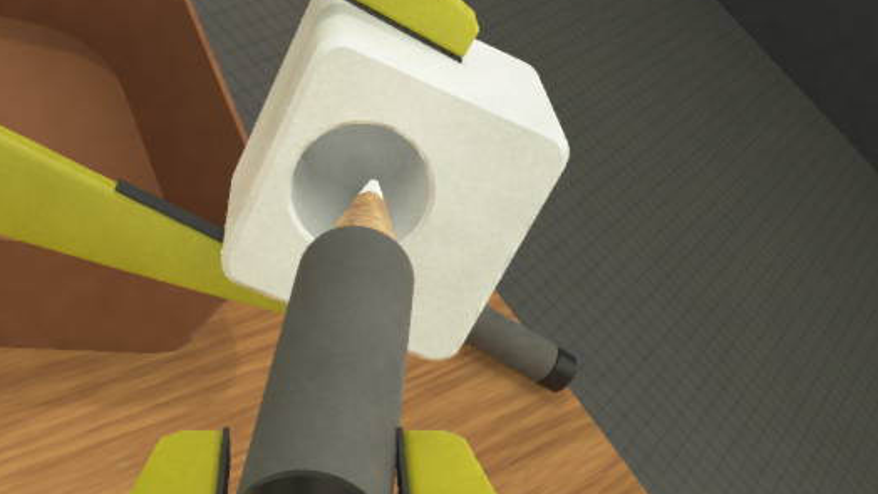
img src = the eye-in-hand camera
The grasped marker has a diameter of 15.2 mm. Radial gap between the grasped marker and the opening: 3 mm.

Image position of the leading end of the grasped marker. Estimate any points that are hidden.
[373, 184]
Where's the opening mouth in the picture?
[360, 192]
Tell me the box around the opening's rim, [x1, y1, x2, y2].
[290, 125, 430, 255]
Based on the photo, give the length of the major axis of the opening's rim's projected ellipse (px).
140 px
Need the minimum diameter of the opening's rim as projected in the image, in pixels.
129 px
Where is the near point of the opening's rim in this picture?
[354, 125]
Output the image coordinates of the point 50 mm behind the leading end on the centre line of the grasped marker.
[343, 346]
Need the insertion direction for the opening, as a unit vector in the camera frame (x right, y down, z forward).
[-0.02, -0.53, 0.85]
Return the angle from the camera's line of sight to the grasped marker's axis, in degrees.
23 degrees
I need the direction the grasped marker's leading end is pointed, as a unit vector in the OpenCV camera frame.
[0.09, -0.53, 0.85]
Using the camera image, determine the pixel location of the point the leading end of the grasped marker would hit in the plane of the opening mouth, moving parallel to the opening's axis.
[372, 175]
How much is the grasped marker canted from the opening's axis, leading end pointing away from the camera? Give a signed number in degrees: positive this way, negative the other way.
1
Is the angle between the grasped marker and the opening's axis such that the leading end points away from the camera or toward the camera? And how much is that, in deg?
away, 1 degree
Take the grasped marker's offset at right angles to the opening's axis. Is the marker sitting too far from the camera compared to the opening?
No
